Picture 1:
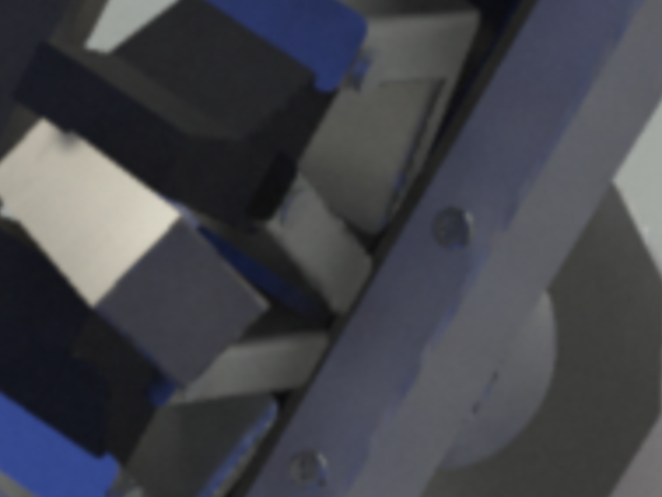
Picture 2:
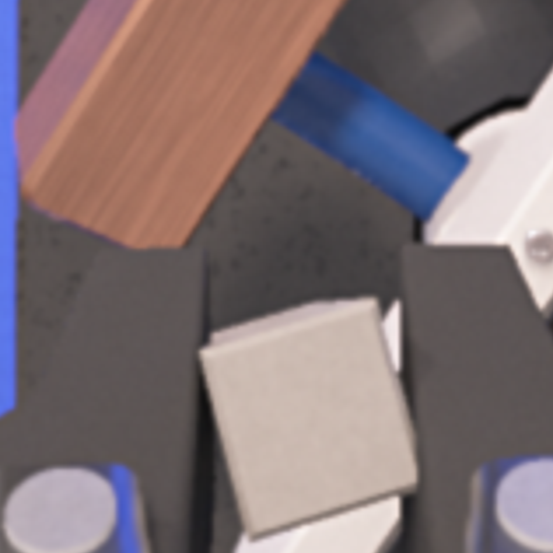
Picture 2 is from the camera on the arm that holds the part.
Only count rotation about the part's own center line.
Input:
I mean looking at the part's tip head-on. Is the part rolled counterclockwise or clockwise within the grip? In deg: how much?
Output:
15.2° clockwise
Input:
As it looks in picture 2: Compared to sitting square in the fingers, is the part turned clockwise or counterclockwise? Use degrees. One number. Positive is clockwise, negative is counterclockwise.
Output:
-15.2
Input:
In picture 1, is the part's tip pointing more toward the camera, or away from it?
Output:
toward
